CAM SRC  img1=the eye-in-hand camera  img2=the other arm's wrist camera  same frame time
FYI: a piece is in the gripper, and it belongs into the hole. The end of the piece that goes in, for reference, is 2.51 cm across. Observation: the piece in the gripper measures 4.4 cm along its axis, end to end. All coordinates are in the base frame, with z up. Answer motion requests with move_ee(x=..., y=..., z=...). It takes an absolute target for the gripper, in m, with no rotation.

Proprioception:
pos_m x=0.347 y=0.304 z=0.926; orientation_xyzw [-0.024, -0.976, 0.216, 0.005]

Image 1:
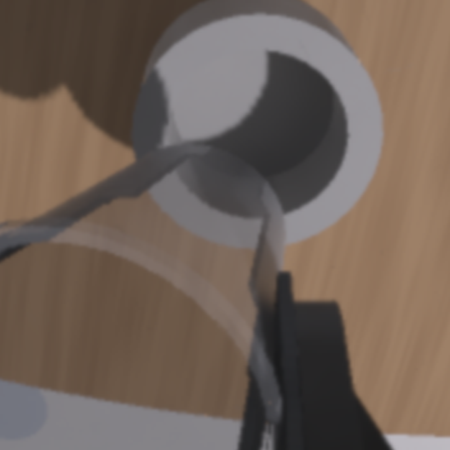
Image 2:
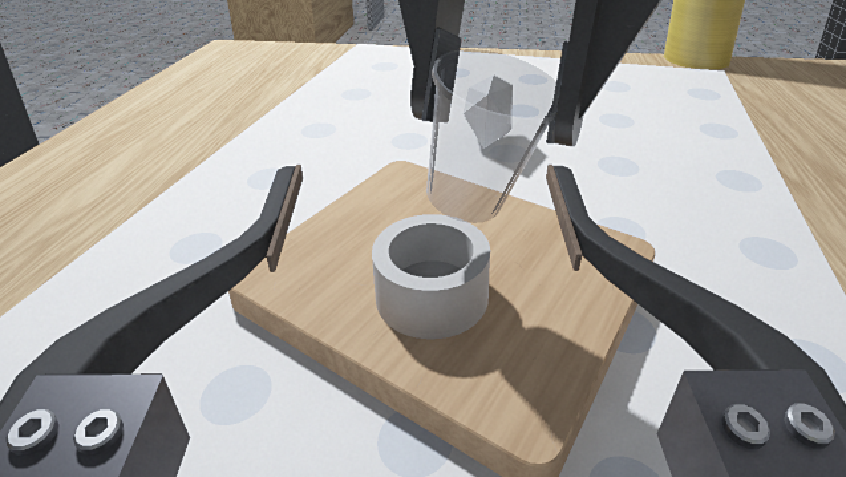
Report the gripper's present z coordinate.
0.926

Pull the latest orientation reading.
[-0.024, -0.976, 0.216, 0.005]

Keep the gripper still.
move_ee(x=0.347, y=0.304, z=0.926)
